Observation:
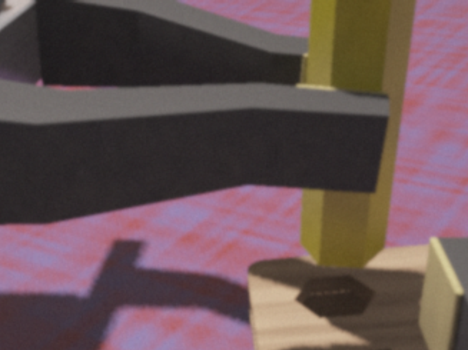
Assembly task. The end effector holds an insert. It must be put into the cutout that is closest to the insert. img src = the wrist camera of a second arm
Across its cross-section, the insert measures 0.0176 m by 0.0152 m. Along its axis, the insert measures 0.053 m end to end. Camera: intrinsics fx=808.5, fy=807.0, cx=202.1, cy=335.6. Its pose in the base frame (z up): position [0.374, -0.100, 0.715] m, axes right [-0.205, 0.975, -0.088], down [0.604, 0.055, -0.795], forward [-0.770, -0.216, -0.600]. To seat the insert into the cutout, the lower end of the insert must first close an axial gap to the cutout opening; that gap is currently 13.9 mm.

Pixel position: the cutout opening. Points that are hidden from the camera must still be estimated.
[335, 295]
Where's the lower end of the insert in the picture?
[341, 245]
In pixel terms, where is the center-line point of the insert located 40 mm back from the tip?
[358, 56]
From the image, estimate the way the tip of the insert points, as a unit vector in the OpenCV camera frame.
[0.04, 0.76, 0.65]
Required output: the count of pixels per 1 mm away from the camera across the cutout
2.6
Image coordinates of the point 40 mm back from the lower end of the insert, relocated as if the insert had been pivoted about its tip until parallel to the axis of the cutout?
[345, 52]
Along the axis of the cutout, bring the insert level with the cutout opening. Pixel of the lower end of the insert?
[340, 300]
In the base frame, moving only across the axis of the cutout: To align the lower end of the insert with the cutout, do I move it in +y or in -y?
-y
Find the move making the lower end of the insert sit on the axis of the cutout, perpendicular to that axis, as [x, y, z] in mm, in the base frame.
[-1.8, -1.4, 0.0]
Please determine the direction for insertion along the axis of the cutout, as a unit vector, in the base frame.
[0.00, 0.00, -1.00]
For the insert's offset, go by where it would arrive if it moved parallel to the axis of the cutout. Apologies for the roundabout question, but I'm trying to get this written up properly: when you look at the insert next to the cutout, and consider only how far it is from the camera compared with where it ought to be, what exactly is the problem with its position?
It's too close to the camera
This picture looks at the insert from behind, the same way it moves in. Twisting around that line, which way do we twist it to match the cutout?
Counterclockwise.
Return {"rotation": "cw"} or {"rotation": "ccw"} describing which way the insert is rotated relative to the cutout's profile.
{"rotation": "cw"}
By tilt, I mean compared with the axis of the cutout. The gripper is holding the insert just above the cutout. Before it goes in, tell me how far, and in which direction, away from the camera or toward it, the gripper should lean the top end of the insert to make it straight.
3 degrees, away from the camera
